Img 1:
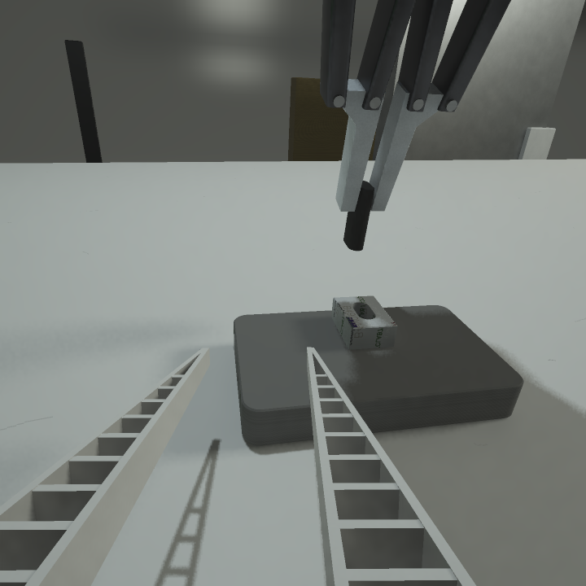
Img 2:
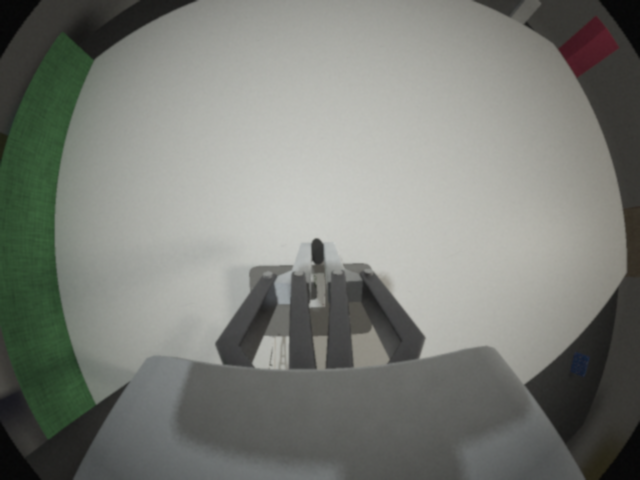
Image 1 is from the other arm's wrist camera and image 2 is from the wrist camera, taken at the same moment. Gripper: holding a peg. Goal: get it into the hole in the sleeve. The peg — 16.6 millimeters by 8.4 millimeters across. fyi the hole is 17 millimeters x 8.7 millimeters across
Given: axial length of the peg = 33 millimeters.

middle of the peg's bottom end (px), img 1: (353, 244)
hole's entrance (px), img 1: (363, 310)
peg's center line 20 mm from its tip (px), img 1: (359, 209)
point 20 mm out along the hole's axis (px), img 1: (369, 272)
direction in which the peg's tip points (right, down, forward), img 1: [-0.08, 0.84, 0.53]
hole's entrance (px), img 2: (312, 291)
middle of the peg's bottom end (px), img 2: (316, 248)
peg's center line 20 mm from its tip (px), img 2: (317, 250)
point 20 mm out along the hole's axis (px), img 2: (312, 295)
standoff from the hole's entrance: 20 mm
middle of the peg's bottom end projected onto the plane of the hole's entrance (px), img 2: (316, 248)
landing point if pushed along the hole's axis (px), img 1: (349, 277)
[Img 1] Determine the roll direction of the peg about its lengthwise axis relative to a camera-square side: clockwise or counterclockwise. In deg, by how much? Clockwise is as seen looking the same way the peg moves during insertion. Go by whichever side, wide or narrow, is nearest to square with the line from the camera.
22° counterclockwise
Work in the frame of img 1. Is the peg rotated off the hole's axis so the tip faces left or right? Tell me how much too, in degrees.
3° left
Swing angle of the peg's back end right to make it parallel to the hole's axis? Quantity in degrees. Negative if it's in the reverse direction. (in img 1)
-3
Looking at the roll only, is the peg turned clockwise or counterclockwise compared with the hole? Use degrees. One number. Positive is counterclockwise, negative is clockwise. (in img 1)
0
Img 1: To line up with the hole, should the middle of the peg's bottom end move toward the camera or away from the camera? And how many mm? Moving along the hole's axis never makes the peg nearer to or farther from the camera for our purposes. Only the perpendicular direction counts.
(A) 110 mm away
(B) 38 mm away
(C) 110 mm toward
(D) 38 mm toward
D
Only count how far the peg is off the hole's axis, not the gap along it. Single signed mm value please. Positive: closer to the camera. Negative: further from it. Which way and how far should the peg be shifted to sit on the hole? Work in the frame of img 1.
38
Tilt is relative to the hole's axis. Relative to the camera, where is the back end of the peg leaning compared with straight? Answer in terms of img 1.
Toward the camera
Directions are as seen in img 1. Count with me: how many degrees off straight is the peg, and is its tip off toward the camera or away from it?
5 degrees, away from the camera.
